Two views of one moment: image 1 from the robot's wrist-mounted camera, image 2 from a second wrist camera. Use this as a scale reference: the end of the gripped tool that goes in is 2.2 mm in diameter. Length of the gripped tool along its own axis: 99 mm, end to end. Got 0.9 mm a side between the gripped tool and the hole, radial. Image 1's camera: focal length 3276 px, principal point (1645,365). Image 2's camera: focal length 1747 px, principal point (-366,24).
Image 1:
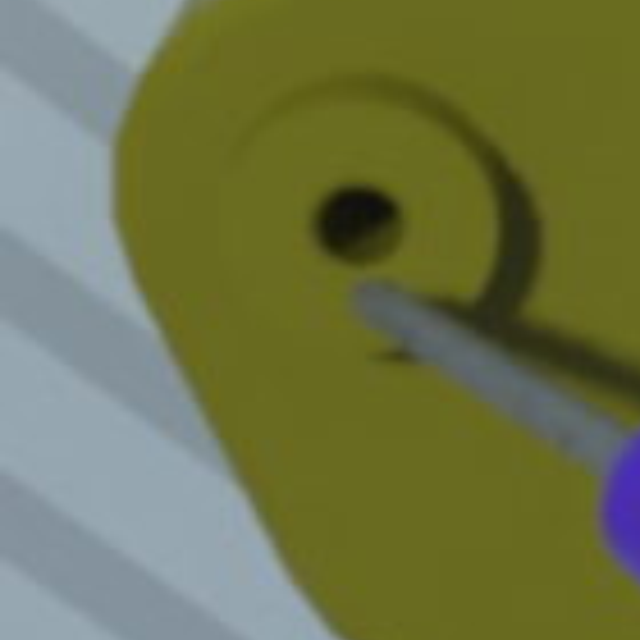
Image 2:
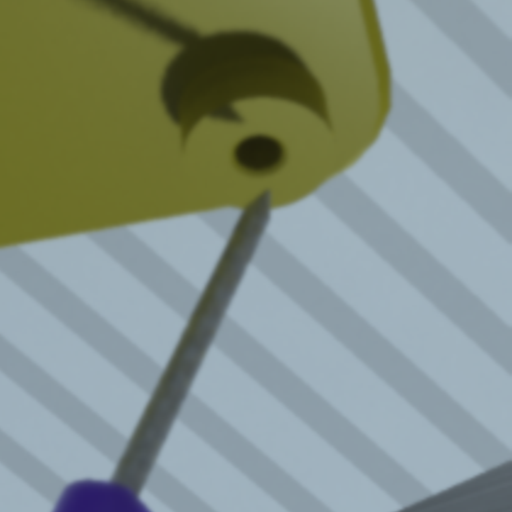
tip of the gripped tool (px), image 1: (355,287)
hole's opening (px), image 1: (360,228)
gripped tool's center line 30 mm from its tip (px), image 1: (604,444)
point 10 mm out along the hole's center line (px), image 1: (347,281)
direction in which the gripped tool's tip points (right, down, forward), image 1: [-0.63, -0.23, 0.75]
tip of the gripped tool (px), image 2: (268,190)
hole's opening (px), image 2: (258,155)
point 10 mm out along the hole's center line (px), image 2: (271,232)
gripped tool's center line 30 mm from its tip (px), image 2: (151,433)
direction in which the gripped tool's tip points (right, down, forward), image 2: [0.53, -0.52, 0.67]
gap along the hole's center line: 6.2 mm
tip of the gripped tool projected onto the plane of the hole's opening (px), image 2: (260,144)
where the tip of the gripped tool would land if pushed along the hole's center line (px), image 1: (363,253)
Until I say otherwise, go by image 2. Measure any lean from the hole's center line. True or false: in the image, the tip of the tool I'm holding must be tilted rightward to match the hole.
False
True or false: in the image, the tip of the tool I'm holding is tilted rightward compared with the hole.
True
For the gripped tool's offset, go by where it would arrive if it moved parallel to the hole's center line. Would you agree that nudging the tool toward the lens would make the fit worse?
Yes
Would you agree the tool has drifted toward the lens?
Yes
